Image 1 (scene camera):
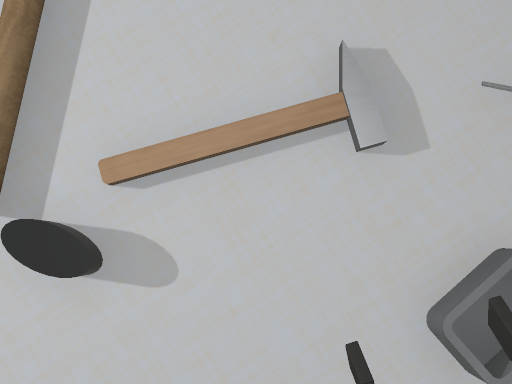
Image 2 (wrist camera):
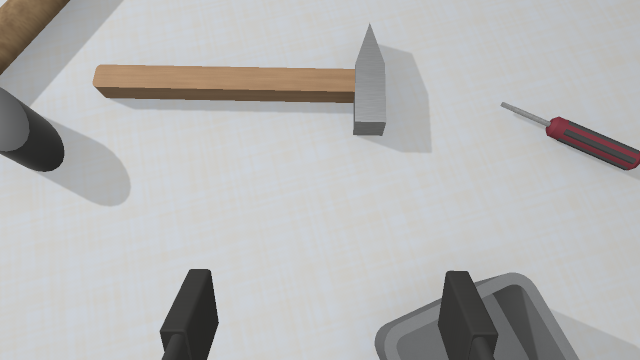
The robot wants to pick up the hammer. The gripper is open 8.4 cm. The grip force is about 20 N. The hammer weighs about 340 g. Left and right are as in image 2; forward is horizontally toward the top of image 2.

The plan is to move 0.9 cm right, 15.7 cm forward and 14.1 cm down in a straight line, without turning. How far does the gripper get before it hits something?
About 19.2 cm
